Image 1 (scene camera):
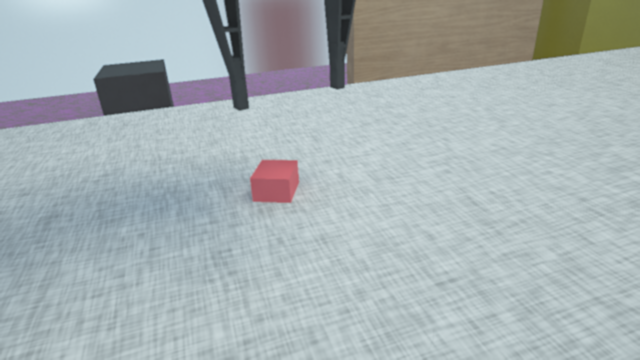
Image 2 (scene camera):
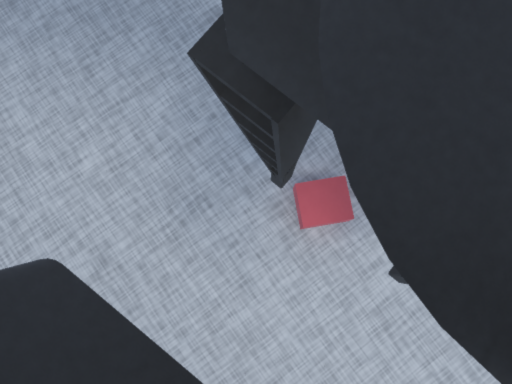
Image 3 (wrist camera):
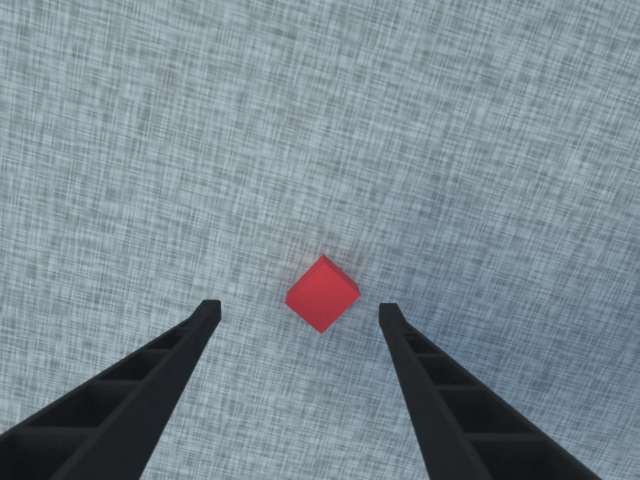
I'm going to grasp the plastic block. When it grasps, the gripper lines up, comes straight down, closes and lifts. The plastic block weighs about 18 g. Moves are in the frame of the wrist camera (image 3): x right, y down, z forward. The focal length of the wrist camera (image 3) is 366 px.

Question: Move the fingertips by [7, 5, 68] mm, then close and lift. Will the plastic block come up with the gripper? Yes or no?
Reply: Yes

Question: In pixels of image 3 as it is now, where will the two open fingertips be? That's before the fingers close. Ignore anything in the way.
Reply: [262, 297] and [371, 299]

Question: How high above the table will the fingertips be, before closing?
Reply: 11 mm
